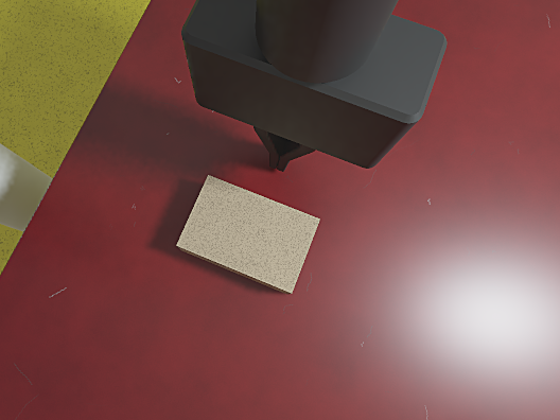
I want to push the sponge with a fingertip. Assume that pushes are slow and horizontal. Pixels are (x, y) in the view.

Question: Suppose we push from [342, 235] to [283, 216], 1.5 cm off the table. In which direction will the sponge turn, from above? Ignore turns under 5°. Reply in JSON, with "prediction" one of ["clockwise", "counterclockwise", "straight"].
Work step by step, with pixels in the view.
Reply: In the view, it goes mostly left.
The center of mass is at [248, 235].
The push's line passes above the center of mass.
Pushing left, above the center of mass, turns it counterclockwise.
Answer: {"prediction": "counterclockwise"}
